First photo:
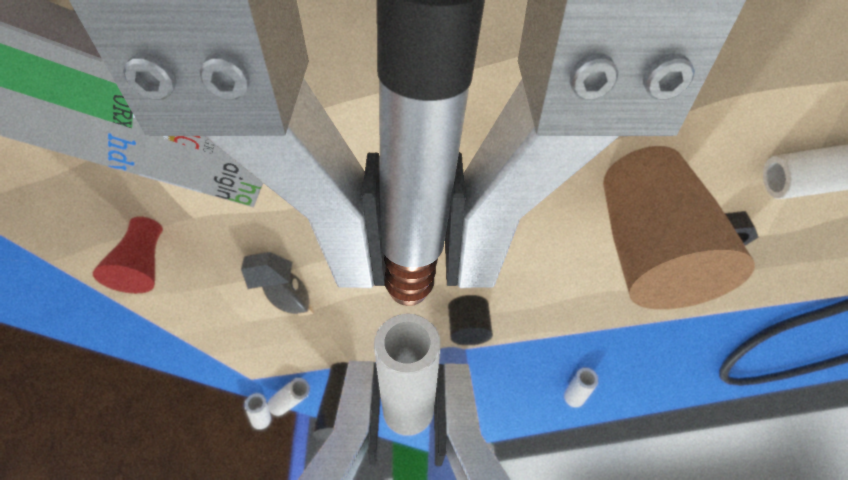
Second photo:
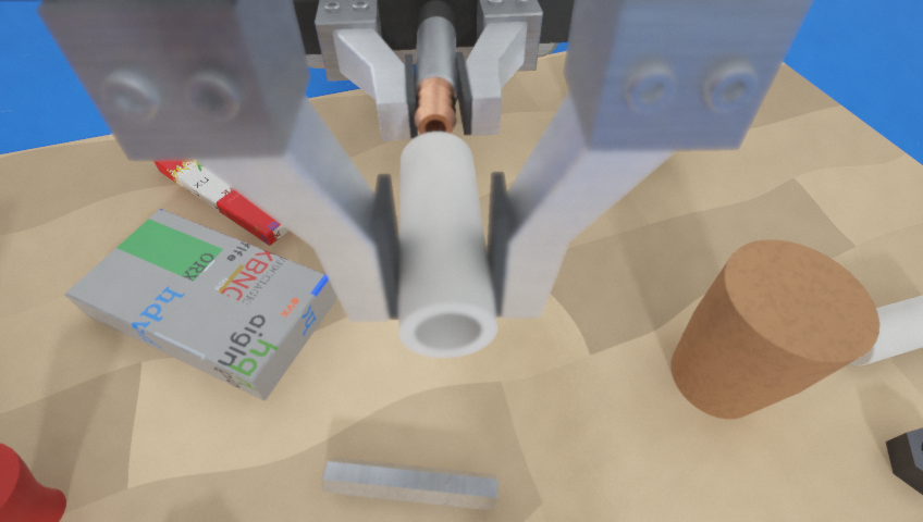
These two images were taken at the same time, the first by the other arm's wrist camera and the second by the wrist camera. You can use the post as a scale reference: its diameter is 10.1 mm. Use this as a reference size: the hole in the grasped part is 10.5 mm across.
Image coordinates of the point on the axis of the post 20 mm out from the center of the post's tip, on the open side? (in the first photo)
[404, 337]
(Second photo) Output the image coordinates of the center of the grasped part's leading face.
[436, 162]
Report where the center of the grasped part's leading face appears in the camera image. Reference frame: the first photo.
[407, 341]
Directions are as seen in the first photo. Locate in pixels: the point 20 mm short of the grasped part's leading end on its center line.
[407, 378]
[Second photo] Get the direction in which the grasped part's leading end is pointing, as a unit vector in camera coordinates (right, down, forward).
[-0.07, -0.75, 0.65]
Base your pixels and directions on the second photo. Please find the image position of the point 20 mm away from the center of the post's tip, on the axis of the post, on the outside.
[434, 183]
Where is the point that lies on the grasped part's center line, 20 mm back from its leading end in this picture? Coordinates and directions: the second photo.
[441, 230]
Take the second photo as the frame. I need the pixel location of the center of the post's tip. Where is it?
[435, 128]
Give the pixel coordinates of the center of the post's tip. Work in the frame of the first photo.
[408, 289]
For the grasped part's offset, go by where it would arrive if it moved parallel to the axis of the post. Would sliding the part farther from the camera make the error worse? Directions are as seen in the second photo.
No
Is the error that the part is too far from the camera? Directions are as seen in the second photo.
No
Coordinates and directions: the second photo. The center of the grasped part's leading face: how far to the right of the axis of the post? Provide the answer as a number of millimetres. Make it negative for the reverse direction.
0.4
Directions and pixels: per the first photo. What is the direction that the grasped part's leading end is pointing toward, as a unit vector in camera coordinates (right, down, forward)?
[0.02, -0.64, -0.76]
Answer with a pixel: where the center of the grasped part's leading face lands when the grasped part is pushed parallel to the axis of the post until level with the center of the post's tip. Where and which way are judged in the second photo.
[437, 117]
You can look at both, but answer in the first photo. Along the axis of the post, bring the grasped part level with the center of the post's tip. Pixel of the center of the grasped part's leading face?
[410, 302]
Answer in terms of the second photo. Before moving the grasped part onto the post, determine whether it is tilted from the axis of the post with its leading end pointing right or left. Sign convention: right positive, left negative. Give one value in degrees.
-3
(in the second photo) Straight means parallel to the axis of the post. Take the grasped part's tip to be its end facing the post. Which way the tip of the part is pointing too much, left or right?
It points too much to the left.
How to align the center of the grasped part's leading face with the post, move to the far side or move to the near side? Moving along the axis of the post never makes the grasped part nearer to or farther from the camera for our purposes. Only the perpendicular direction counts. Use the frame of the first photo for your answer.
far side
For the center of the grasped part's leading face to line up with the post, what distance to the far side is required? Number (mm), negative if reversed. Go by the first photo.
3.0
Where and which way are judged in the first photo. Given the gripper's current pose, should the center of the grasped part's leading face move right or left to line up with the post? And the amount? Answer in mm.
left, 0.7 mm
